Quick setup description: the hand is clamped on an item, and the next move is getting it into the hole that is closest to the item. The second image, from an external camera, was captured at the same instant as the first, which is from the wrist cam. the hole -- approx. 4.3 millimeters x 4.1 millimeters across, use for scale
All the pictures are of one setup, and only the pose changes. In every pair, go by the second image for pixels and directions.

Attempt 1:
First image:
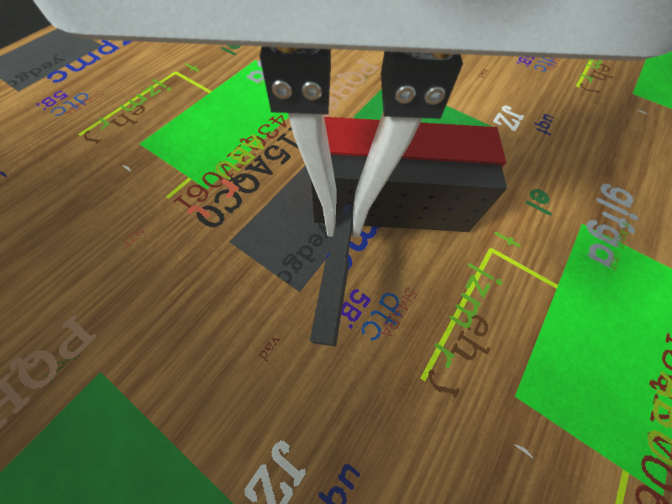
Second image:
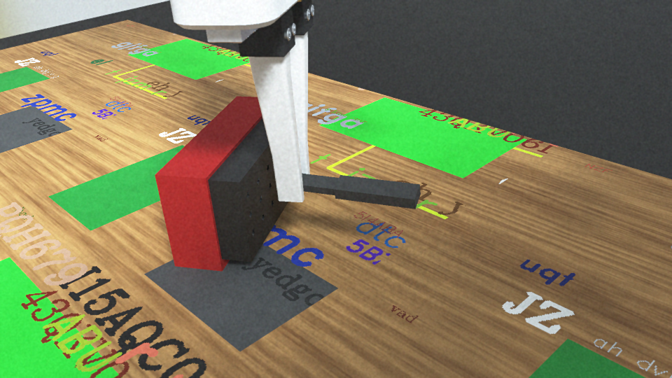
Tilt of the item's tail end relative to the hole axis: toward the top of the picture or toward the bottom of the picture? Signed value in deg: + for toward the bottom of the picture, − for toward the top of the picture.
3

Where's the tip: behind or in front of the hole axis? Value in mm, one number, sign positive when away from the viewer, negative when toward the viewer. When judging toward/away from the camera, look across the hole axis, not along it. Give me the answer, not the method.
-3

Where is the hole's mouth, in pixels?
[258, 180]

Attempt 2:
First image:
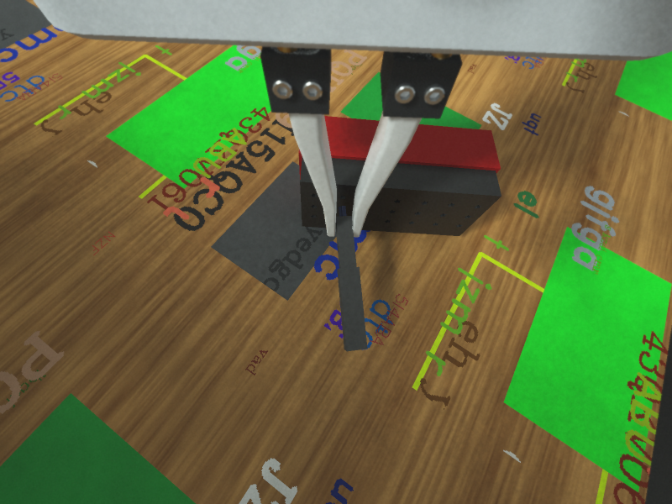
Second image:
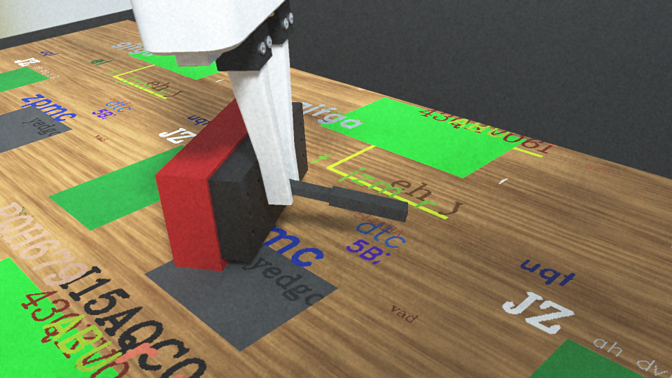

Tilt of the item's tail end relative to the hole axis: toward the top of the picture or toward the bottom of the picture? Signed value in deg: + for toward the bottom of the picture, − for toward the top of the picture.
9

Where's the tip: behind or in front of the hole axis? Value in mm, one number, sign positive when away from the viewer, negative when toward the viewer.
0

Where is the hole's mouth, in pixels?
[258, 180]

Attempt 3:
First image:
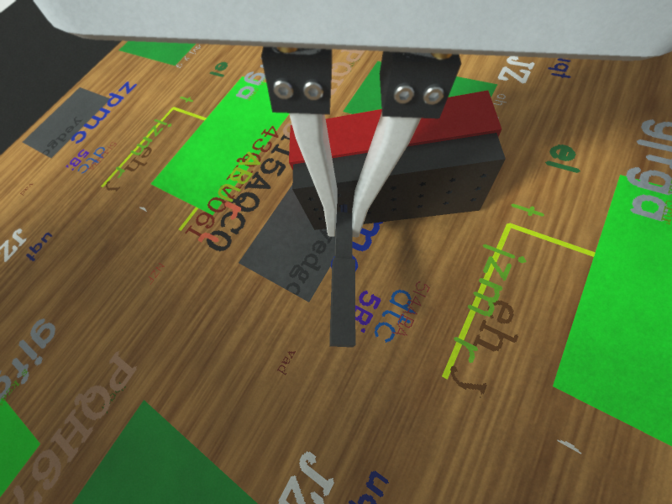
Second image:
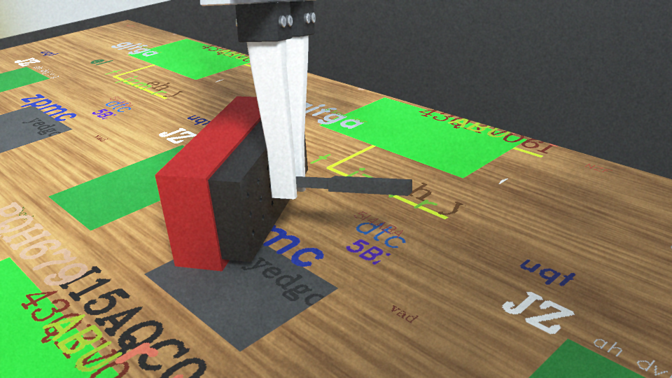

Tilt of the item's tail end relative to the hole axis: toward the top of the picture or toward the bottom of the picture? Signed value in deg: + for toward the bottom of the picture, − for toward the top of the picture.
-1

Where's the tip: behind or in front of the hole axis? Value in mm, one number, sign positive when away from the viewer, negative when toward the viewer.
3

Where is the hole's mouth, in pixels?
[258, 180]

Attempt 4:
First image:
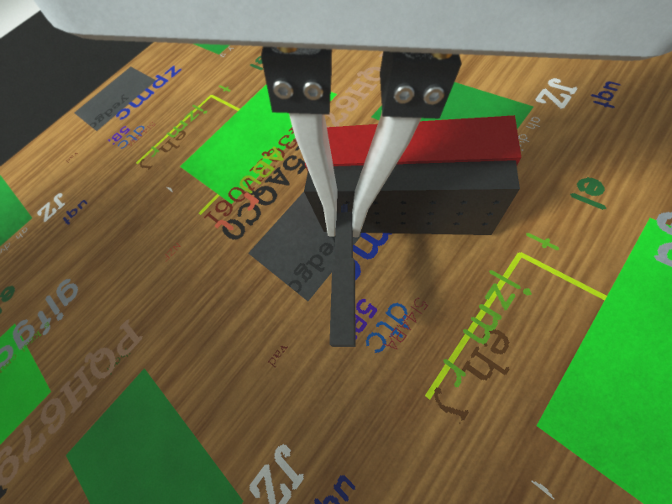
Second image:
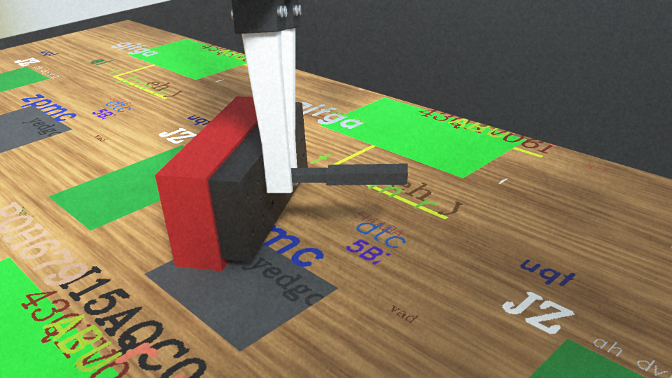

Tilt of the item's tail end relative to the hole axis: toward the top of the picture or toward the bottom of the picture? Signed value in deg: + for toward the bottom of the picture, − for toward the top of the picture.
-4

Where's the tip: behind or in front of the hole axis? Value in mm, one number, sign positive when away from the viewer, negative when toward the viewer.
-3

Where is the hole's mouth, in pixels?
[258, 180]

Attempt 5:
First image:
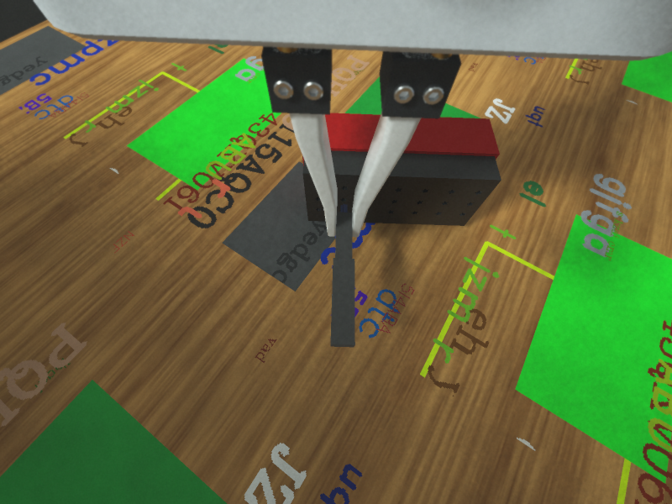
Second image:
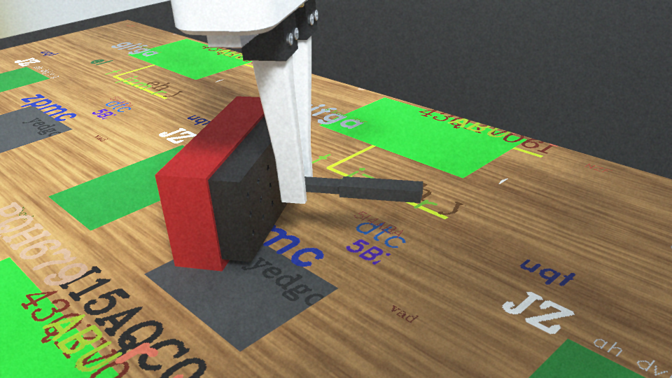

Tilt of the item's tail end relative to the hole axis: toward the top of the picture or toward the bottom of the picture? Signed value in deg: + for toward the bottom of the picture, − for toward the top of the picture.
0

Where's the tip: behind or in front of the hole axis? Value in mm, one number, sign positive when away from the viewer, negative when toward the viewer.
0

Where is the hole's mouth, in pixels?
[258, 180]
